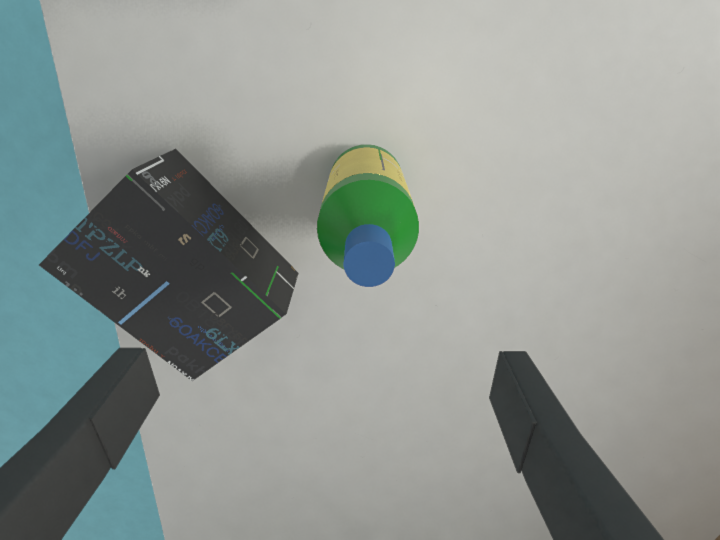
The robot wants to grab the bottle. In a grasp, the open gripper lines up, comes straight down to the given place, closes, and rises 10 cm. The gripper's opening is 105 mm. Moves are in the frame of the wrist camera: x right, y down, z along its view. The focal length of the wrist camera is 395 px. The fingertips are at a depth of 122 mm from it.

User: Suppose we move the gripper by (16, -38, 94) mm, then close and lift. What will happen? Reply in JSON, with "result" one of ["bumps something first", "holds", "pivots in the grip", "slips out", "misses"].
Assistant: {"result": "holds"}
